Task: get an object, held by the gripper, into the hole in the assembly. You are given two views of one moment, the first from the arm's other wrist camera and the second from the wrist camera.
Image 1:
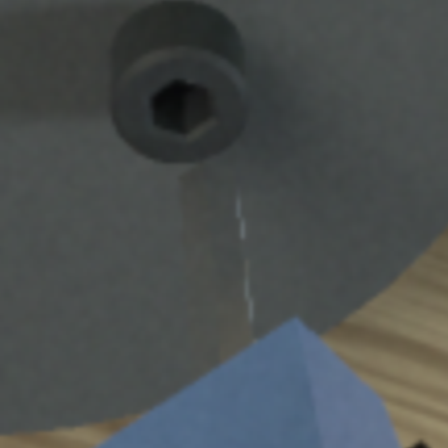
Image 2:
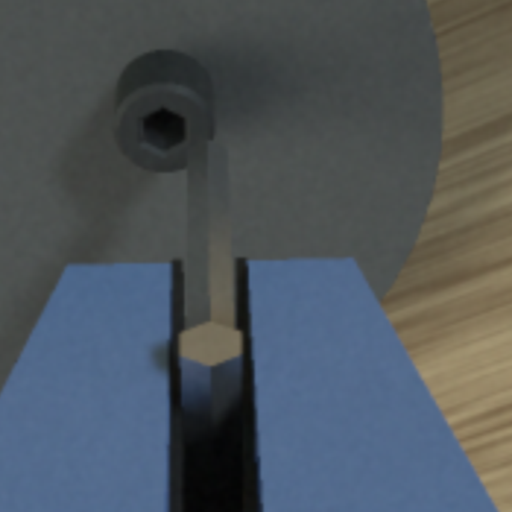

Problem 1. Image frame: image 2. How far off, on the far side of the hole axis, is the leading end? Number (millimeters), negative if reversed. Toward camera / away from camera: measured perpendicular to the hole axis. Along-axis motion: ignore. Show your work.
Image 2: leading end at [207, 158], hole at [163, 132]
Image 1: leading end at [209, 182], hole at [180, 111]
Let g be the gap along the axis, d the offset away from image 2's camera, and s the offset to the right in image 2
s ≈ 3.0 mm
In image 2 it looks 1.6 mm out along the axis: 0.52 g + 0.85 d - 0.02 s = 1.6
In image 1 it looks 1.1 mm across the axis (right is positive): -0.83 d + 0.56 s = 1.1
Solving: g = 2.1 mm, d = 0.7 mm
Answer: 0.7
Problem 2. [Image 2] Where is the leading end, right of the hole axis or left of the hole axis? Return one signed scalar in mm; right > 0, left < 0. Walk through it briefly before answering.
Leading end at [207, 158], hole at [163, 132]
Gap along the axis ≈ 2.2 mm
Pushed straight in, it lands at [207, 140]
Its miss has a component of 43.6 px right
Scale that way ≈ 14.77 px/mm
Offset = 43.6 / 14.77 = 3.0 mm
Answer: 3.0
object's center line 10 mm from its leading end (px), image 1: [220, 320]
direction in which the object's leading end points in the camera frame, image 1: [-0.08, -0.49, 0.87]
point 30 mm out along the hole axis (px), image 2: [156, 439]
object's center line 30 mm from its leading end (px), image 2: [212, 478]
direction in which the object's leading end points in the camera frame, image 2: [0.03, -0.72, 0.69]
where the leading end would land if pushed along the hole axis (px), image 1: [206, 156]
